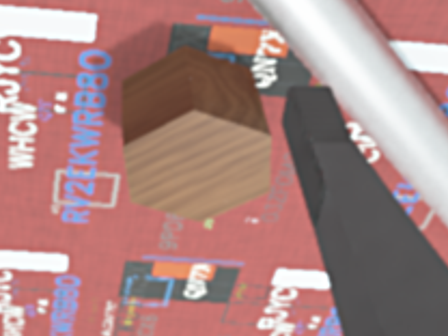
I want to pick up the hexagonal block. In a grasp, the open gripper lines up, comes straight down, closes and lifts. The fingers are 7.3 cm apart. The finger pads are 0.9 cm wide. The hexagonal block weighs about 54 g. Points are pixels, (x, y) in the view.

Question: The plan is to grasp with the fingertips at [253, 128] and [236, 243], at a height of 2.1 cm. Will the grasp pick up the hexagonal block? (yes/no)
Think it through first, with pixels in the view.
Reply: Way in: a finger hits the hexagonal block at [250, 139].
Answer: no
